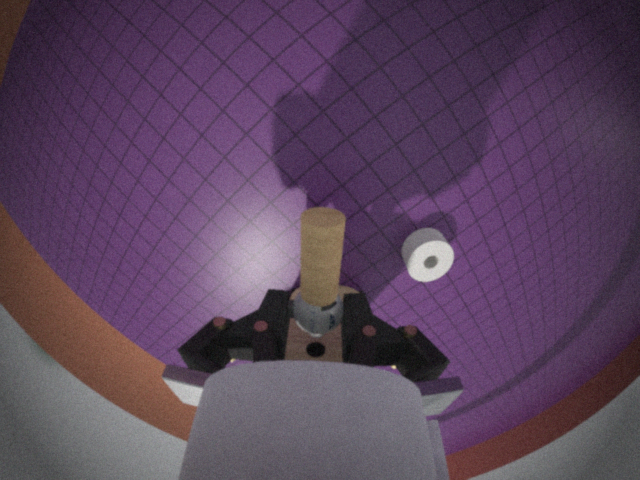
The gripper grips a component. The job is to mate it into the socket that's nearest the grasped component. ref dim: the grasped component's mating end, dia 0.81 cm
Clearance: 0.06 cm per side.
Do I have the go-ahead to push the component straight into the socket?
Not yet. Shift the component 2.8 mm toward the viewer. Then guide it straight in.

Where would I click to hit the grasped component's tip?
(316, 331)

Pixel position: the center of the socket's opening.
(315, 349)

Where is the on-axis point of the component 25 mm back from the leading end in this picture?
(319, 290)

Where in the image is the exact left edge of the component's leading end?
(308, 330)

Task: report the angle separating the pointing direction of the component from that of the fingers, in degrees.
90

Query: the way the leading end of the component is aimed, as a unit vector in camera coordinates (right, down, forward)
[-0.04, 0.85, 0.52]

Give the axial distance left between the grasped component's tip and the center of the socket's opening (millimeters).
10.8

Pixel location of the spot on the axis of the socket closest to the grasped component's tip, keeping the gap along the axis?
(316, 335)

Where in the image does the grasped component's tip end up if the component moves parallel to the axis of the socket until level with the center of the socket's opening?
(316, 344)

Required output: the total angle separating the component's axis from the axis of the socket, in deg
0

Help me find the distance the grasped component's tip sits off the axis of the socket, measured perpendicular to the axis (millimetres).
2.8
